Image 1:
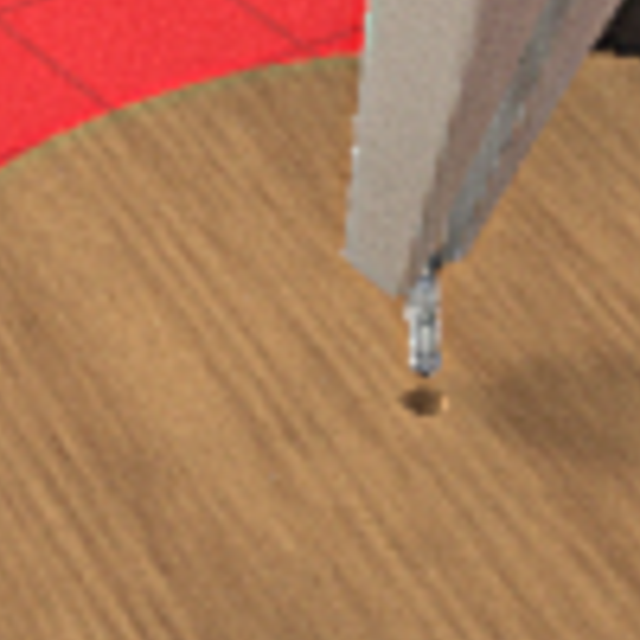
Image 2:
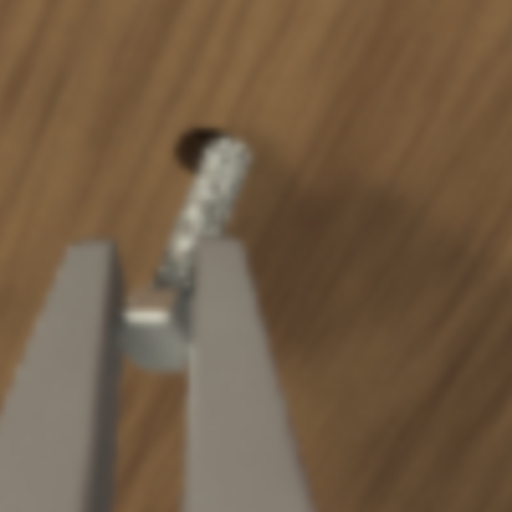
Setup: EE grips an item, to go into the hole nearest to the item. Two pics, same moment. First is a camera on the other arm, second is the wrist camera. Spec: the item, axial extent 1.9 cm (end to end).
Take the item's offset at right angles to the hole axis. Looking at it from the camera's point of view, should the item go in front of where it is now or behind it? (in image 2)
behind
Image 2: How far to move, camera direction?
2 mm away from the camera.
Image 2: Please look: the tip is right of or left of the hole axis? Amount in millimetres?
right, 2 mm
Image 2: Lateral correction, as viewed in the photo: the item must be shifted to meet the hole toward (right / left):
Left
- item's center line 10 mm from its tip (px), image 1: (422, 289)
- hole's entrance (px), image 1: (423, 401)
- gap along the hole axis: 2 mm
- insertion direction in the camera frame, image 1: [-0.02, 0.80, 0.61]
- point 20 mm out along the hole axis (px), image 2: (177, 351)
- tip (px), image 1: (425, 366)
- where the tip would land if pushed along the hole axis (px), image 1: (423, 386)
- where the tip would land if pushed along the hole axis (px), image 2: (232, 133)
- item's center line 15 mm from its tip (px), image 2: (170, 300)
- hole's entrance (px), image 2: (206, 152)
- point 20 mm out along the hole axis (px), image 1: (440, 228)
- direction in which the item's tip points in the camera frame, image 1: [0.10, 0.72, 0.69]
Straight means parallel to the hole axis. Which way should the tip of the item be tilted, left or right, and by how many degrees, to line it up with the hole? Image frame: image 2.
Left, 9.2 degrees
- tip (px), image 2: (229, 154)
